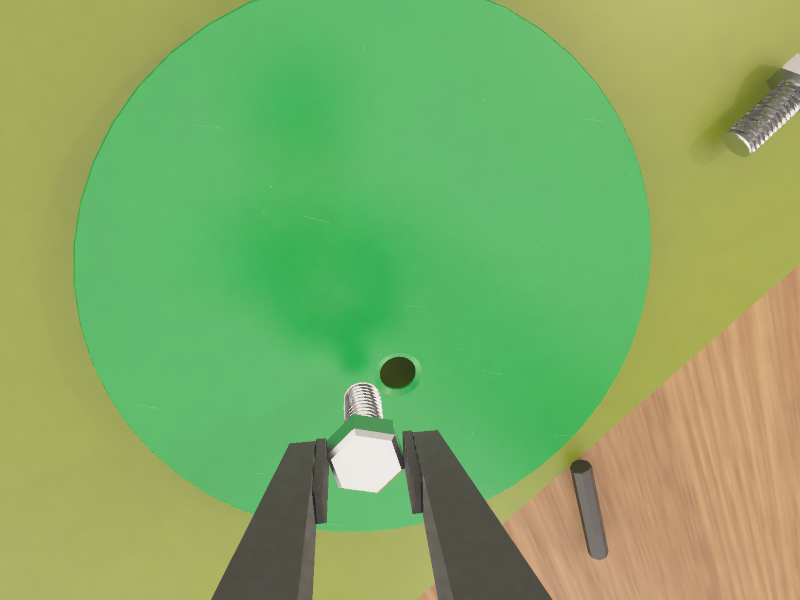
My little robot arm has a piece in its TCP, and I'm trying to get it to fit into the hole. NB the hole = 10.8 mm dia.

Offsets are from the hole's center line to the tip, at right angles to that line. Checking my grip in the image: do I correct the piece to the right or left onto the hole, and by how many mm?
Right, 11.4 mm

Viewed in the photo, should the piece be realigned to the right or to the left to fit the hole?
Right

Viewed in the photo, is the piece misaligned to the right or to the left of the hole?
Left

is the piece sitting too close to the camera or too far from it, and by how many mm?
too close to the camera, 2.6 mm

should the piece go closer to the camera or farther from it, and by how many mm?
farther from the camera, 2.6 mm

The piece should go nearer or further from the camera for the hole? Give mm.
Further, 2.6 mm.

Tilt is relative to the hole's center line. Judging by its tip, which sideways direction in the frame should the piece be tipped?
Left

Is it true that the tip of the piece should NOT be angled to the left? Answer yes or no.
no
